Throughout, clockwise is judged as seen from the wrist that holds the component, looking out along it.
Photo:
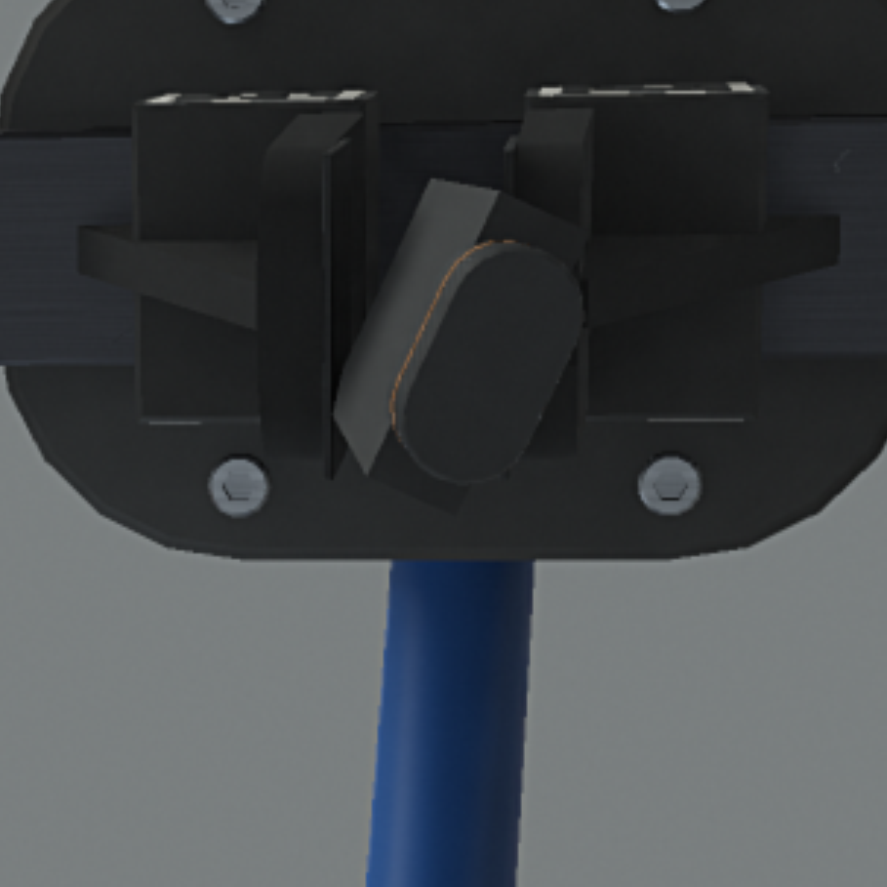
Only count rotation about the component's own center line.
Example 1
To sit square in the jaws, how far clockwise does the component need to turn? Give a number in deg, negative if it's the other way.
25
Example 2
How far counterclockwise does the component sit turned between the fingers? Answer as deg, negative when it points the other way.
25
